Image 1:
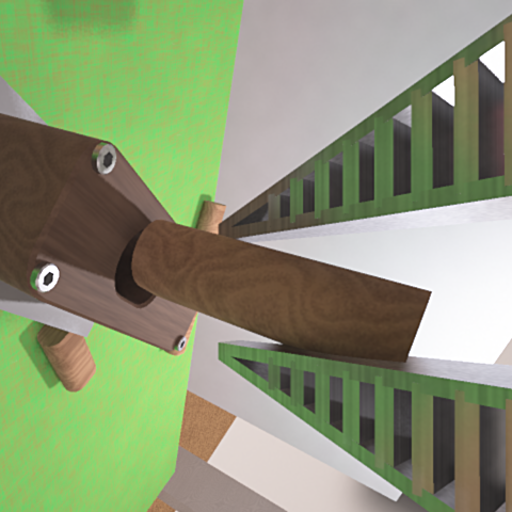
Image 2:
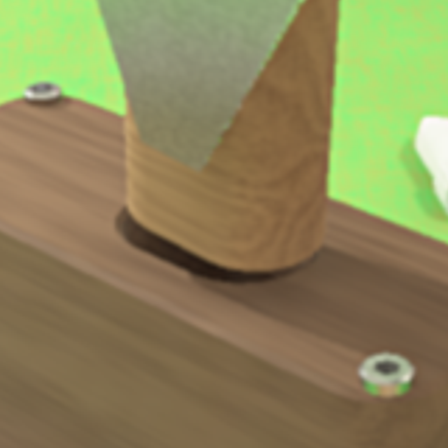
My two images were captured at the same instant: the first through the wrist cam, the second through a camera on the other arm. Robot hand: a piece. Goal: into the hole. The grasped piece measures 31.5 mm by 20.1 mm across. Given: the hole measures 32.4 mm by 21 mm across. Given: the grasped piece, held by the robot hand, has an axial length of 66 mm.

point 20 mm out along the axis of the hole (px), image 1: x=200, y=294
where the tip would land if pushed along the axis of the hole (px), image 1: x=143, y=253
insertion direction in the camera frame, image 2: [0.03, 0.80, 0.60]
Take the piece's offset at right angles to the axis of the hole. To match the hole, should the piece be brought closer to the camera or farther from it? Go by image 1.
Farther
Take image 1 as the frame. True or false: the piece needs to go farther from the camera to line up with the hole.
True
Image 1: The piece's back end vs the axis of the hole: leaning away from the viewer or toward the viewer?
toward
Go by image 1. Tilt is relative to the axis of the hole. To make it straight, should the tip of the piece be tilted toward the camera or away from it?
The tip should be tilted 4° toward the camera.
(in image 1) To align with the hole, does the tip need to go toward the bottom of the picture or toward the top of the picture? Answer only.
down
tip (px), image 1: x=161, y=260
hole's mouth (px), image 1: x=144, y=271
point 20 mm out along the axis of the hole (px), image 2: x=212, y=108
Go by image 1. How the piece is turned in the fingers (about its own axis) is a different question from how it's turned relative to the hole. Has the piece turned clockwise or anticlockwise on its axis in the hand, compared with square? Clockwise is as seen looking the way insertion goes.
clockwise
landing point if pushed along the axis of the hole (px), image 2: x=226, y=255
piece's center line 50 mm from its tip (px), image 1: x=335, y=316
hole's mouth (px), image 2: x=216, y=232
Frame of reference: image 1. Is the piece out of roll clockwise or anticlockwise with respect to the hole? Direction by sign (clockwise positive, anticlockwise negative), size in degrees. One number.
-1
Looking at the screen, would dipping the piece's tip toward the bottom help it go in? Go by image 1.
No
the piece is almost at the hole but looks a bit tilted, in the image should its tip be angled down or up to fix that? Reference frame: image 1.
its tip should be angled up.
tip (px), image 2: x=225, y=215
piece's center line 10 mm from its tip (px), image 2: x=225, y=154
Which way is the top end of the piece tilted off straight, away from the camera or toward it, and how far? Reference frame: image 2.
Toward the camera, 5 degrees
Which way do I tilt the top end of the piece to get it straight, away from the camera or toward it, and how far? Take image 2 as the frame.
Away from the camera, 5 degrees
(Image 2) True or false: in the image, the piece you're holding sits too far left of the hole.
False
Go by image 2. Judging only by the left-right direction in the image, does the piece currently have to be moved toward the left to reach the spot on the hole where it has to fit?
Yes
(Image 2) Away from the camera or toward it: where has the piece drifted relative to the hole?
Toward it
